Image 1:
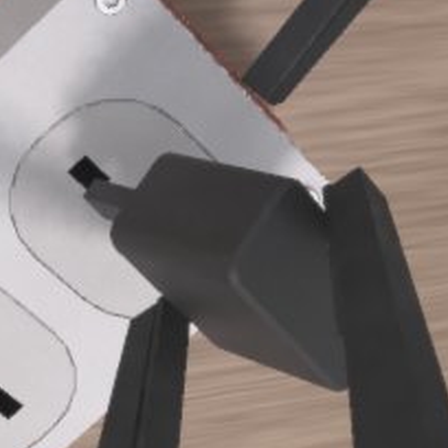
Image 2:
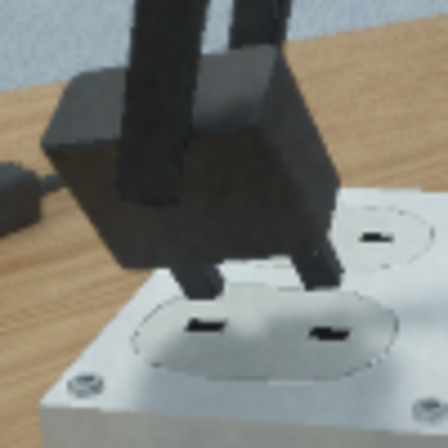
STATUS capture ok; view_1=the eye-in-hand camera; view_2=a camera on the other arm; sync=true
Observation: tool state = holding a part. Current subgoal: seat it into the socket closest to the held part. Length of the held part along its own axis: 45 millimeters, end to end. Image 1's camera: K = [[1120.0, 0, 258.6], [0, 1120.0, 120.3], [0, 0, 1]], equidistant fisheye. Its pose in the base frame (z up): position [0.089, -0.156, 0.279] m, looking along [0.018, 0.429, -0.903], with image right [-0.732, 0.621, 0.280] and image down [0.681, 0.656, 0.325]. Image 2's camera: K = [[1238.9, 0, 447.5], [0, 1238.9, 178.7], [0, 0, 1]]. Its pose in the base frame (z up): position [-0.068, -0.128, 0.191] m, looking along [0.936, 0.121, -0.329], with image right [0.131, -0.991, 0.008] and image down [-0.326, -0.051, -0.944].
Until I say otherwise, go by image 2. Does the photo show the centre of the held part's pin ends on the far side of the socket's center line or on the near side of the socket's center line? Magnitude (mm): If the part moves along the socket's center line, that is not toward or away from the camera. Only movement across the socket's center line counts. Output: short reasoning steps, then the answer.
Image 2: tip at (266, 287), socket at (267, 329)
Image 1: tip at (134, 235), socket at (130, 213)
Let g be the gap along the axis, d the offset away from image 2's camera, and s the offset to the right in image 2
s ≈ 0.2 mm
In image 2 it looks 7.3 mm out along the axis: 0.9 g + 0.44 d = 7.3
In image 1 it looks -0.9 mm across the axis (right is positive): -0.79 d - 0.61 s = -0.9
Solving: g = 7.6 mm, d = 1.0 mm
Answer: 1.0 mm to the far side

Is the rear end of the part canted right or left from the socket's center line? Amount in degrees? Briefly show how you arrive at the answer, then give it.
Tip at (266, 287)
30 mm back along its center line: (199, 166)
If it were straight, that would be at (259, 120)
The difference has a component of 60.7 px left
At about 6.32 px/mm, that's 60.7 / 6.32 = 9.6 mm
Its rear end leans asin(9.6 / 30) = 19° that way, so its tip points right
Answer: 19° left

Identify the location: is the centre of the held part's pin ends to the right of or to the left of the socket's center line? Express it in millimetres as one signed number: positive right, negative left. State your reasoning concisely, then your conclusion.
Tip at (266, 287), socket at (267, 329)
Gap along the axis ≈ 7.6 mm
Pushed straight in, it lands at (268, 327)
Its miss has a component of 1.3 px right
Scale that way ≈ 5.8 px/mm
Offset = 1.3 / 5.8 = 0.2 mm
Answer: 0.2

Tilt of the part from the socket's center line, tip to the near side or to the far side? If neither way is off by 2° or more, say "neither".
far side
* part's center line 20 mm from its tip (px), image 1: (209, 258)
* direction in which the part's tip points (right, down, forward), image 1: [-0.69, -0.12, 0.71]
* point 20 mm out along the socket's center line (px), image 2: (262, 222)
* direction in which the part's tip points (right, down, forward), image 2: [0.25, 0.69, 0.68]
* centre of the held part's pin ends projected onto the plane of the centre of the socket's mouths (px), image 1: (126, 217)
